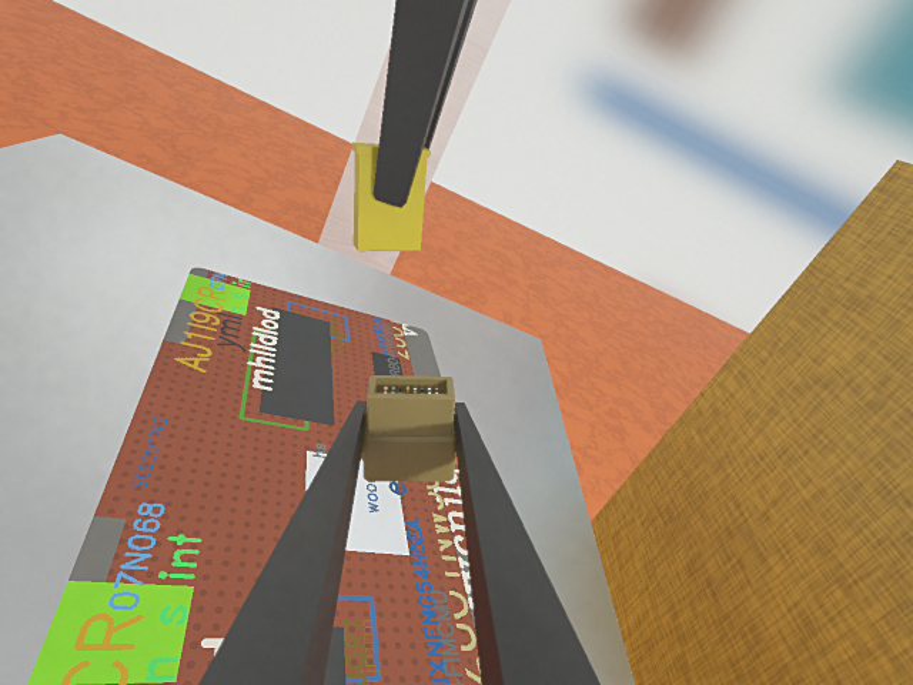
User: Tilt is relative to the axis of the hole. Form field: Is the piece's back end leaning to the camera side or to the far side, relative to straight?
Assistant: The back end leans 2° to the far side.
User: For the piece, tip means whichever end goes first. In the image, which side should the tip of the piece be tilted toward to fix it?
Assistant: Right
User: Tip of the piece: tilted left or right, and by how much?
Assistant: Left by 2°
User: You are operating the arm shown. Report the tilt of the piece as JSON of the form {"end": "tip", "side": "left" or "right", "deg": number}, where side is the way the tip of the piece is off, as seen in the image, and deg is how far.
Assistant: {"end": "tip", "side": "left", "deg": 2}
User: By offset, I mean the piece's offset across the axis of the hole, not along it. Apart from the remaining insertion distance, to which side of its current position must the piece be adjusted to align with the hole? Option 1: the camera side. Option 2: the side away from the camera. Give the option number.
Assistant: 1
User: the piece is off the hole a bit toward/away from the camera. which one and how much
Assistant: away, 32.3 mm
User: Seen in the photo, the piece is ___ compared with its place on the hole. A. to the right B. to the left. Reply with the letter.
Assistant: B
